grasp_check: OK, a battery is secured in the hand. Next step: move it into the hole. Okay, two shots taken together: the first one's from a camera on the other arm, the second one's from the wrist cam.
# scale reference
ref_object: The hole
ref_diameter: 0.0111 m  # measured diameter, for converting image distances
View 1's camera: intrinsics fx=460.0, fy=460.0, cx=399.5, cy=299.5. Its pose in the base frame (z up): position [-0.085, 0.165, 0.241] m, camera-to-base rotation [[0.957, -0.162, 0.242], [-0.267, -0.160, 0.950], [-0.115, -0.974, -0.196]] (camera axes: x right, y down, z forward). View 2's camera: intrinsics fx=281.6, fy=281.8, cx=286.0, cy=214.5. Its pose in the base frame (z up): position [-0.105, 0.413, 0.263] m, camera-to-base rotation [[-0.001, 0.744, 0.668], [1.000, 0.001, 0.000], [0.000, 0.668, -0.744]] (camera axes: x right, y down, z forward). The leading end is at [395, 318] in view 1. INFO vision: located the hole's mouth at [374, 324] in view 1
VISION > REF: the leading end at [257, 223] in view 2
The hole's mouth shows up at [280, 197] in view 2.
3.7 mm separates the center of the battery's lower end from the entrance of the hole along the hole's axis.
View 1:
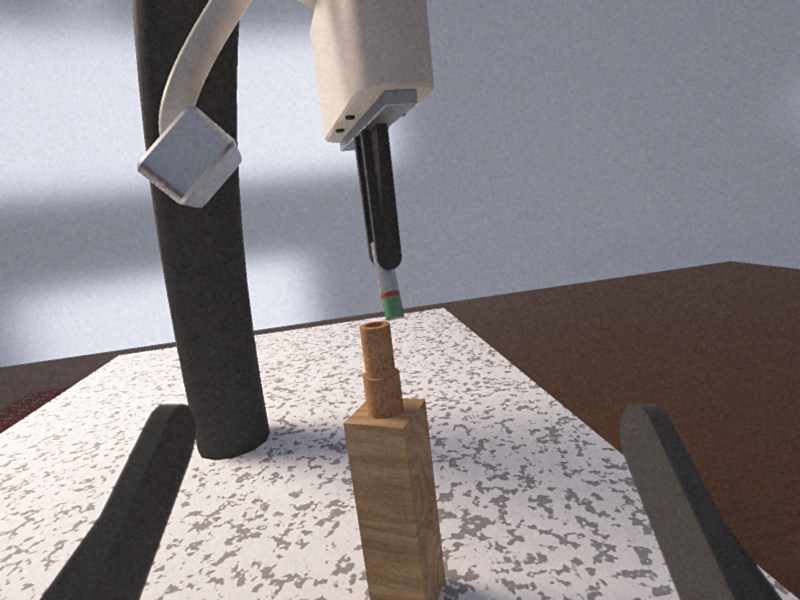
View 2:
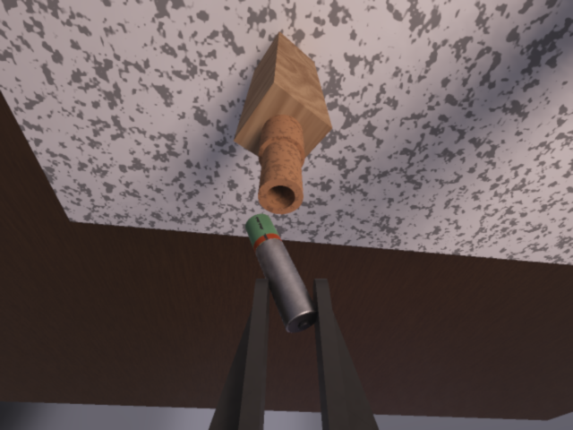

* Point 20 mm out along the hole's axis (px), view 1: [370, 289]

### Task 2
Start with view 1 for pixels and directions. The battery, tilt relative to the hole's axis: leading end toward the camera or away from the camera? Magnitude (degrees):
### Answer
21 deg toward

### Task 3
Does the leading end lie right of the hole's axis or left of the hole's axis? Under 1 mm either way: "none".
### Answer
Right

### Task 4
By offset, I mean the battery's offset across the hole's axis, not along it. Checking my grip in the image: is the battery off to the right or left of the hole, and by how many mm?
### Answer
Right, 12 mm

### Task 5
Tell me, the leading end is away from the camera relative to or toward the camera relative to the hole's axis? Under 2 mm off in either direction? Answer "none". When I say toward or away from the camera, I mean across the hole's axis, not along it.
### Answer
Toward
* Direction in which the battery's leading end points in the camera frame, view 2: [-0.36, -0.62, 0.69]
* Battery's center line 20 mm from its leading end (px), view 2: [275, 261]
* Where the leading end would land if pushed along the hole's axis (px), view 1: [396, 325]

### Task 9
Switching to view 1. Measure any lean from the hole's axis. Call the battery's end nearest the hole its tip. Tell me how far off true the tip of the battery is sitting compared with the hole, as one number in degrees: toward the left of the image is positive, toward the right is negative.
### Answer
-4°
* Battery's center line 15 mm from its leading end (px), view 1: [389, 292]
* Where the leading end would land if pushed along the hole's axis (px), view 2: [258, 217]
